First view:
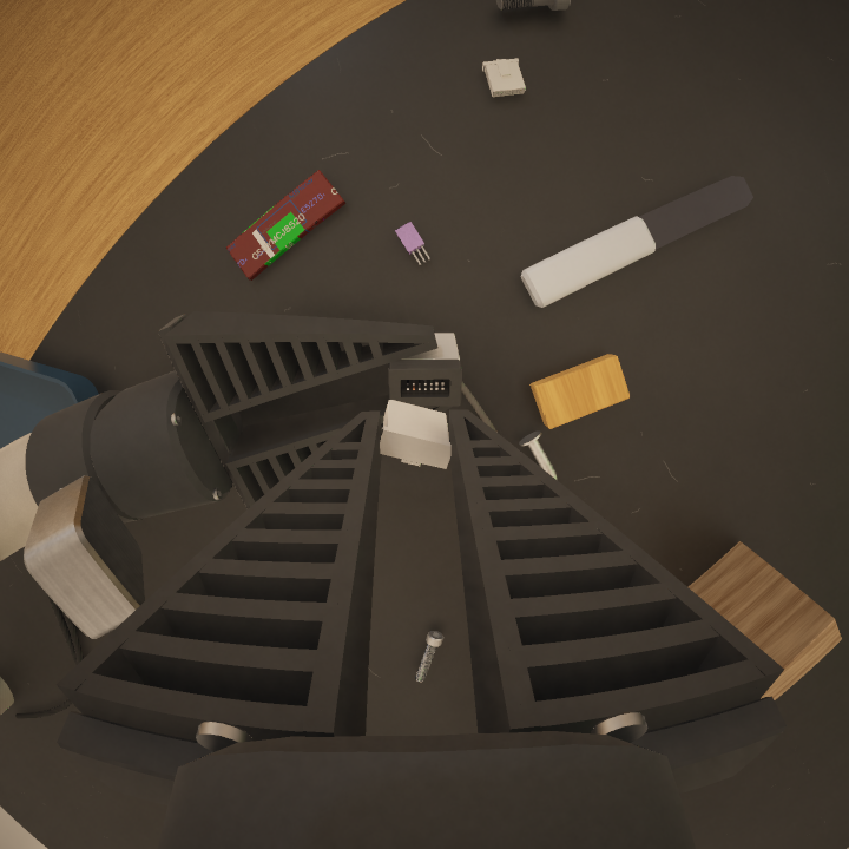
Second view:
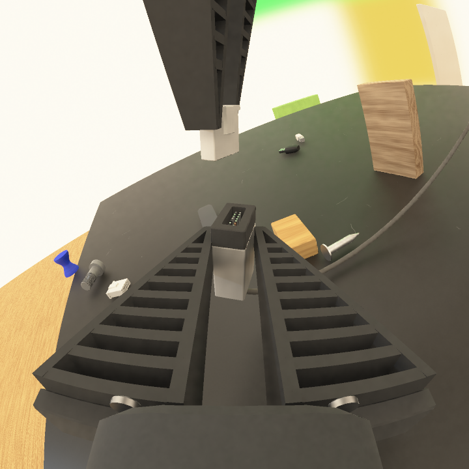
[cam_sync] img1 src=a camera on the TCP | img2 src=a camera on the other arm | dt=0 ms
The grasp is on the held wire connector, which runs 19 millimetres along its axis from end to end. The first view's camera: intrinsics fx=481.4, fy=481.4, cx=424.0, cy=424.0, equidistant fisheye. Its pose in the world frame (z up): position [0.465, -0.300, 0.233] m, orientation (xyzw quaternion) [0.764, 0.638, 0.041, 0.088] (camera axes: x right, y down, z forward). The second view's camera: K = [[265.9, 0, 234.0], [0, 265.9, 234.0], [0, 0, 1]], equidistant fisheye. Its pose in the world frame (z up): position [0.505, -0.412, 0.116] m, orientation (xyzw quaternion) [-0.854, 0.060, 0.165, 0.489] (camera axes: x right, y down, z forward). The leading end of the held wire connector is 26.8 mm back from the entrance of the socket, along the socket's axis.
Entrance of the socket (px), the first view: (425, 388)
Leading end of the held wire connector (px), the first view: (414, 415)
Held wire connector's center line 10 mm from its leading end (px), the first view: (415, 432)
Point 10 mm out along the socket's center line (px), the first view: (425, 401)
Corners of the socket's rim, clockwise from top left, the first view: (399, 379), (450, 379), (450, 397), (400, 397)
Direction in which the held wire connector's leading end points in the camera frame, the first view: [-0.03, -0.48, 0.88]
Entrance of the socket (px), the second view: (234, 215)
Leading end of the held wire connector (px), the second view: (221, 155)
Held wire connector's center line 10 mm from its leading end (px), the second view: (220, 129)
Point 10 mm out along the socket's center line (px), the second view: (234, 193)
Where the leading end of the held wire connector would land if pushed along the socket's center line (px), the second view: (223, 217)
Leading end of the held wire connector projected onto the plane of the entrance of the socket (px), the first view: (415, 377)

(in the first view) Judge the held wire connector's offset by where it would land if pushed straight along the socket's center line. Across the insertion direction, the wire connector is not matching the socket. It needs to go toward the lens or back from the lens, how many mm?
Back from the lens, 4.2 mm.

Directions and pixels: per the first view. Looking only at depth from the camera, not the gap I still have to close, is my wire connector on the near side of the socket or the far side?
It's on the near side.

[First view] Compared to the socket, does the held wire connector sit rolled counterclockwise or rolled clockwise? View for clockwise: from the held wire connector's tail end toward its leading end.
Clockwise

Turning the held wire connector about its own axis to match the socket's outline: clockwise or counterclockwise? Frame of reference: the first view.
Counterclockwise

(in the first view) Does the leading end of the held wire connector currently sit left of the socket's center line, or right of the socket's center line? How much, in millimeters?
3.4 mm left

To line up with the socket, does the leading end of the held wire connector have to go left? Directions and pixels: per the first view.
No

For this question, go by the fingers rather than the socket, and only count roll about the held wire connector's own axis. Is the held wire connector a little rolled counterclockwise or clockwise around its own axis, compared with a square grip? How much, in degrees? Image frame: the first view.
16.8 degrees clockwise

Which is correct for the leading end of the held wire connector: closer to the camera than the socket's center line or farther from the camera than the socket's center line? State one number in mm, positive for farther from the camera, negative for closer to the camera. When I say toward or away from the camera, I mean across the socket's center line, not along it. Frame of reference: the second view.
-2.1

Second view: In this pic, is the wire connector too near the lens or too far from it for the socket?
Too near
